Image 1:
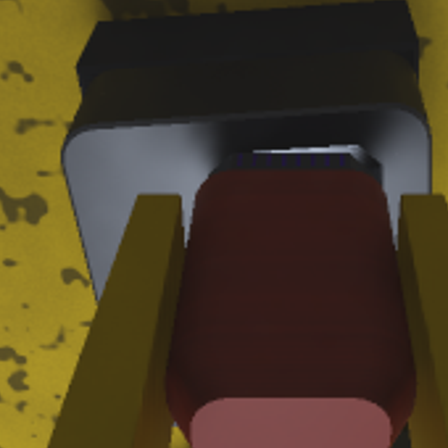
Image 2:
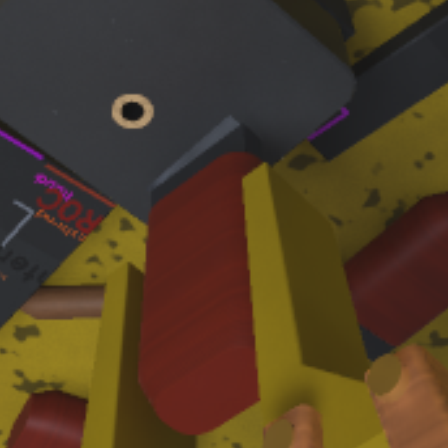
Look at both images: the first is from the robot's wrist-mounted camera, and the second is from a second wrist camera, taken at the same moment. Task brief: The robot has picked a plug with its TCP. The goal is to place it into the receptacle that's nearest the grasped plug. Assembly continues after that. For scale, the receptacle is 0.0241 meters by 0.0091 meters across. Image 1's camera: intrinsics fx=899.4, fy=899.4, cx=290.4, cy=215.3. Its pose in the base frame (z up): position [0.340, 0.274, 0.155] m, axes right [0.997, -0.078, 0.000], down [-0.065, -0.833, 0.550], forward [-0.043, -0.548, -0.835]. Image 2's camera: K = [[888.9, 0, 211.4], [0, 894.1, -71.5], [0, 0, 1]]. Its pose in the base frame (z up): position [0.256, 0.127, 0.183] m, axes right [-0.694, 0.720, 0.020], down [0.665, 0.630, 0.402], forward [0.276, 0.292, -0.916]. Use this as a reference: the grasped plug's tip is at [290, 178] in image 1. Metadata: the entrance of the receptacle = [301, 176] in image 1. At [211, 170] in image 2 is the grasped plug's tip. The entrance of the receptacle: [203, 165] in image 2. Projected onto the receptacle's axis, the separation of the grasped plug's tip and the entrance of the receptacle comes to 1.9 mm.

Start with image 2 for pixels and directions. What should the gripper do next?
Roll the plug 4 degrees counterclockwise, as seen from its rear end. Move the plug 2 mm left. Then push it straight in.
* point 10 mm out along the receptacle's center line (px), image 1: [301, 213]
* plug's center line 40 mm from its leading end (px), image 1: [290, 370]
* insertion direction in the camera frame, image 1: [0.00, -0.55, 0.84]
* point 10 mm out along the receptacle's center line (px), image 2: [203, 200]
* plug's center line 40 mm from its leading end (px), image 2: [216, 338]
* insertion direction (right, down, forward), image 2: [-0.02, -0.40, 0.92]
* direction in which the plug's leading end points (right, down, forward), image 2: [-0.02, -0.40, 0.92]
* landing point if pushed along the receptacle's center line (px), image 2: [211, 163]
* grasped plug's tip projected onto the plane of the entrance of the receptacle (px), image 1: [290, 171]
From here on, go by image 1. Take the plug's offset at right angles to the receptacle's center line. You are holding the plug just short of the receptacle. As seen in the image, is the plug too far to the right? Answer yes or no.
No
